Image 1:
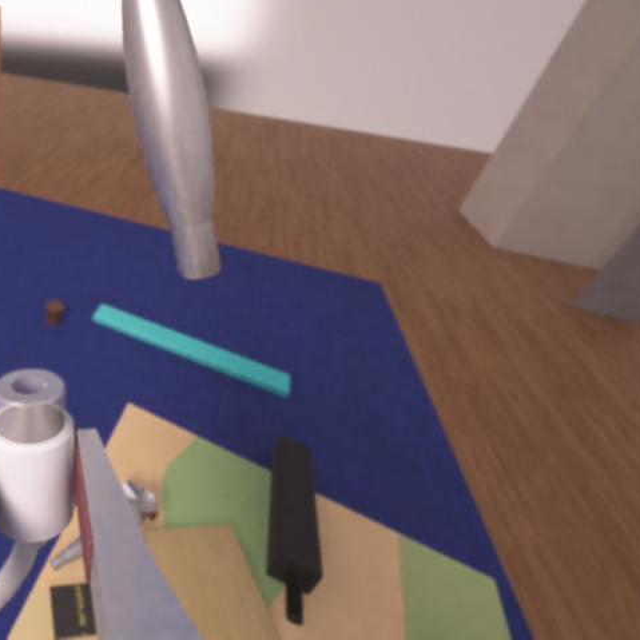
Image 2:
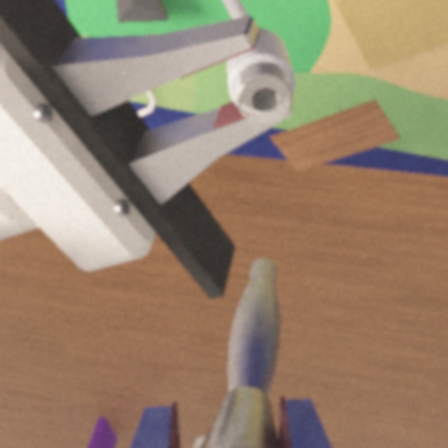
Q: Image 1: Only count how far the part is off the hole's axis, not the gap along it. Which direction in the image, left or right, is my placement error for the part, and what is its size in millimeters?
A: Right, 26 mm
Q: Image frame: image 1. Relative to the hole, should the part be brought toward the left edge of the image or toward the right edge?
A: It should be brought toward the left edge.
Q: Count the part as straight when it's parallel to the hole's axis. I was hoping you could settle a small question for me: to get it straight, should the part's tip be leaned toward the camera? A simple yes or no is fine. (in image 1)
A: Yes
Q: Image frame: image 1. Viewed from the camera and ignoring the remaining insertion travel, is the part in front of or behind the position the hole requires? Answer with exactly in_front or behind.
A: in_front
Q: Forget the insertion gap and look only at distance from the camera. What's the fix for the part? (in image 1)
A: Move it away from the camera.
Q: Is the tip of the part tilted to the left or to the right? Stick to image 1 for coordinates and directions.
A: The tip is tilted to the right.
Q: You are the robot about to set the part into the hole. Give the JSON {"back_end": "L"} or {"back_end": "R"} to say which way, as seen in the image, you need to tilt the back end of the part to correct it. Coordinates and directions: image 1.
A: {"back_end": "R"}
